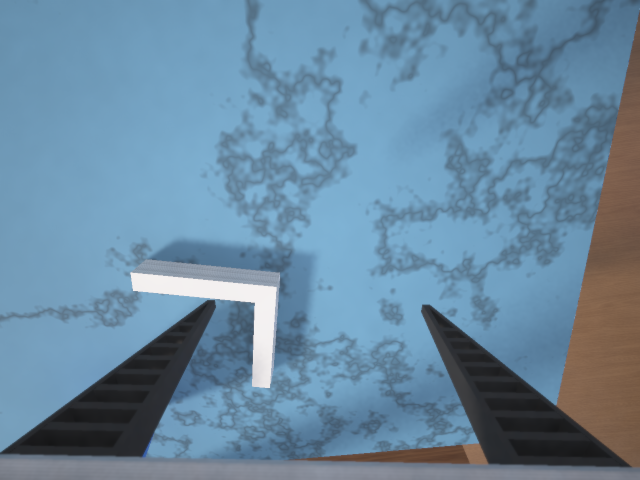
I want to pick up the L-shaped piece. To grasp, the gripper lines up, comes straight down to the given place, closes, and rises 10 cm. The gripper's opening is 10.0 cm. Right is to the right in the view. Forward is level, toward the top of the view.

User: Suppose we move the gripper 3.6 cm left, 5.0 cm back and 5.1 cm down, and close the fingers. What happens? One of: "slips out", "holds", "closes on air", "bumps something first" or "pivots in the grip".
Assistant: closes on air

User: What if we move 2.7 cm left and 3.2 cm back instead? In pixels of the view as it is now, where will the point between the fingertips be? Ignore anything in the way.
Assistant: (267, 356)

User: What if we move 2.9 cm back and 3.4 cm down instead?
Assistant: (319, 312)

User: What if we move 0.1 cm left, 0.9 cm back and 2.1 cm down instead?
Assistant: (317, 297)

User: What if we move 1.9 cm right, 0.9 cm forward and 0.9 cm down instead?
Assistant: (357, 281)
